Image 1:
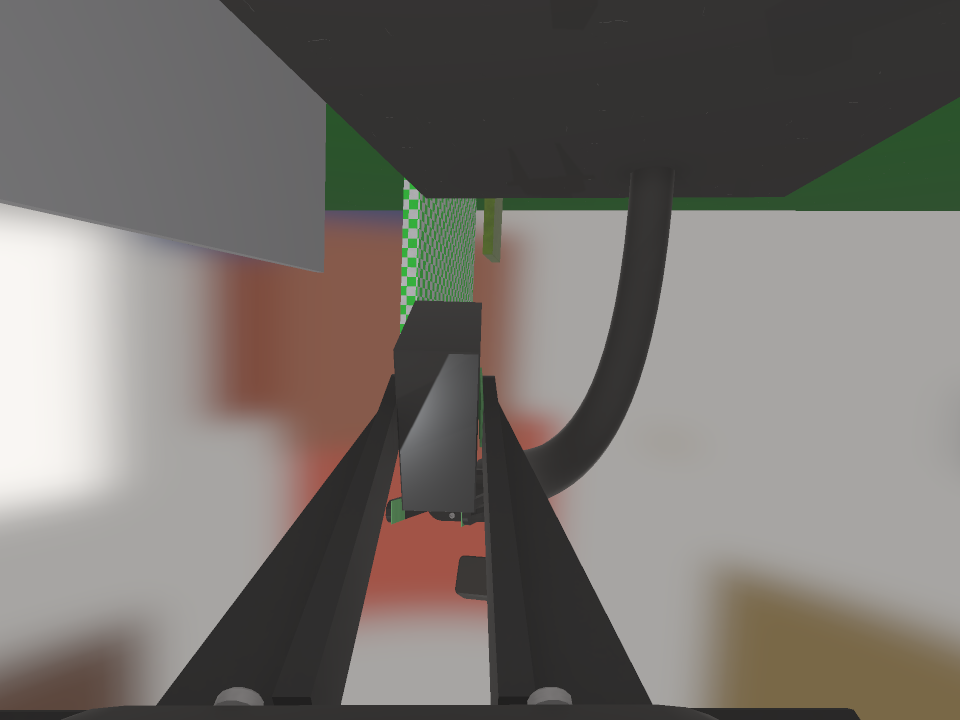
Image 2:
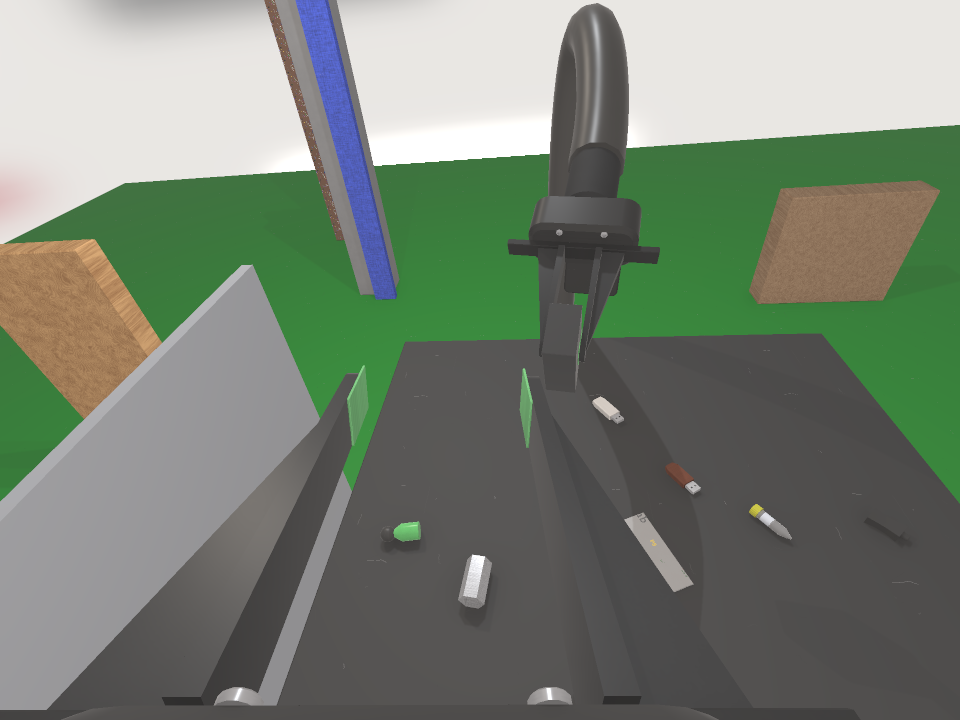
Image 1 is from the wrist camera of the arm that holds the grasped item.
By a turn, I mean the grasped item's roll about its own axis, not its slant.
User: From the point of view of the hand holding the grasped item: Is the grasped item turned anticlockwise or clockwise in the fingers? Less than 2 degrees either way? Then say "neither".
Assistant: neither
